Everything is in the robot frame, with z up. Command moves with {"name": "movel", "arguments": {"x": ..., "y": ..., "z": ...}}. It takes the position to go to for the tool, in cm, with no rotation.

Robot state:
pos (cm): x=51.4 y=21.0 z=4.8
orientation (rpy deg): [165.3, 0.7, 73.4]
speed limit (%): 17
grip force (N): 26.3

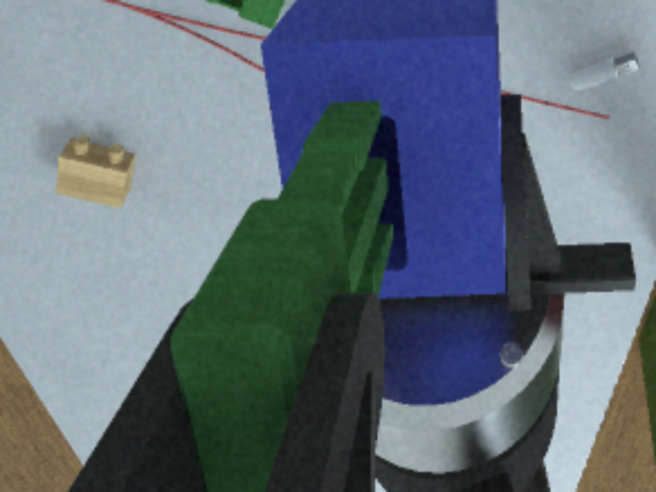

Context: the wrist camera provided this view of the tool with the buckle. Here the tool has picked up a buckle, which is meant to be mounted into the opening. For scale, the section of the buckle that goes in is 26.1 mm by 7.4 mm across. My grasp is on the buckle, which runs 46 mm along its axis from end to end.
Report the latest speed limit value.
17%
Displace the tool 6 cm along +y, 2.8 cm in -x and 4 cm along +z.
{"name": "movel", "arguments": {"x": 48.6, "y": 27.0, "z": 8.8}}
